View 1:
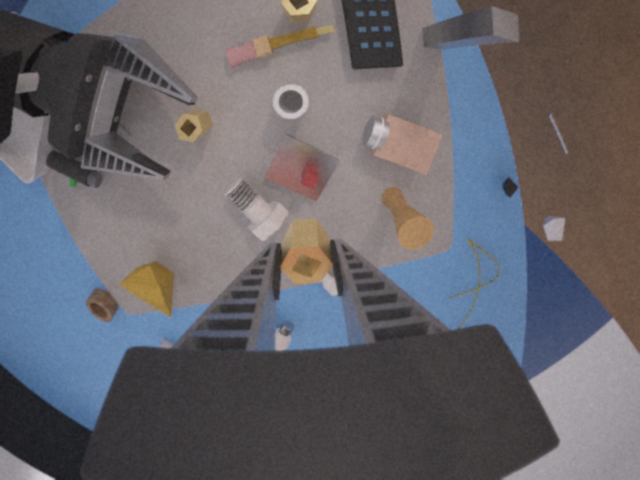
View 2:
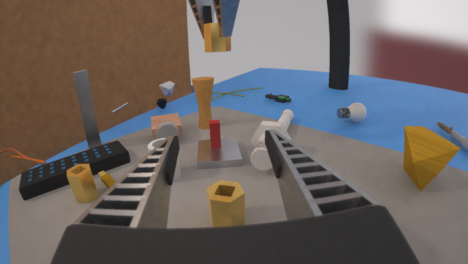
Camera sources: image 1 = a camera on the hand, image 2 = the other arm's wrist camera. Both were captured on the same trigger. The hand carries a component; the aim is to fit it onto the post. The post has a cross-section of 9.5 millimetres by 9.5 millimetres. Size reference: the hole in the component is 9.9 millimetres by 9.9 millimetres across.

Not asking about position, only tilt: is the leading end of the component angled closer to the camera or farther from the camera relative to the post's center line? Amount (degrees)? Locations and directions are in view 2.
0°
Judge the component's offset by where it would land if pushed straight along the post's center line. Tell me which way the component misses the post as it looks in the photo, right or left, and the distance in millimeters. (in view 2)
Right, 6 millimeters
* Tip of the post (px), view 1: [310, 181]
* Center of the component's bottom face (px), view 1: [306, 236]
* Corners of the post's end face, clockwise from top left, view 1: [307, 172], [319, 178], [312, 189], [300, 184]
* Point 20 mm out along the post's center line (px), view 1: [310, 192]
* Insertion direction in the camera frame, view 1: [-0.05, -0.54, 0.84]
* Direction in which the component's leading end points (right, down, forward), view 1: [-0.05, -0.54, 0.84]
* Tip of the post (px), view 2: [214, 121]
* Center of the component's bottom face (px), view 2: [218, 51]
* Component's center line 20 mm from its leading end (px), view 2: [217, 28]
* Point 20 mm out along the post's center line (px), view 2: [213, 100]
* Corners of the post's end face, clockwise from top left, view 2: [209, 120], [219, 119], [219, 123], [209, 123]
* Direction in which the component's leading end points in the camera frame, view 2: [0.03, 0.93, 0.37]
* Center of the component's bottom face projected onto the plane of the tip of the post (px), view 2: [221, 121]
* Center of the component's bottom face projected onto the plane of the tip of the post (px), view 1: [305, 188]
